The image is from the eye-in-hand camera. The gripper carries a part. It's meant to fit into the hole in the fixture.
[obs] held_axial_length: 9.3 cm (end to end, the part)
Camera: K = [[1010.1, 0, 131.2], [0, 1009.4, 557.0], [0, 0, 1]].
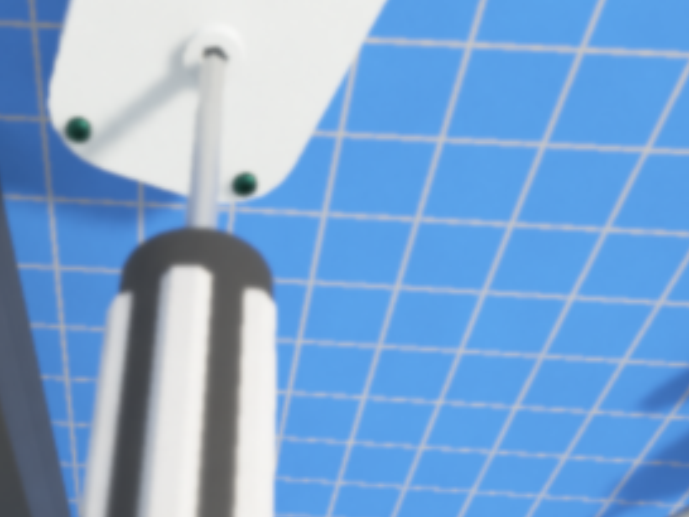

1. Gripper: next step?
Turn the part 18° clockwise, as seen from its back end. Then guide it straight in.
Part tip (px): (213, 66)
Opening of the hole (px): (213, 59)
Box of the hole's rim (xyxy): [199, 46, 227, 72]
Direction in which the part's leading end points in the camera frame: [0.09, -0.86, 0.50]
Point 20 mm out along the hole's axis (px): (205, 158)
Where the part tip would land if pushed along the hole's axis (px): (213, 59)
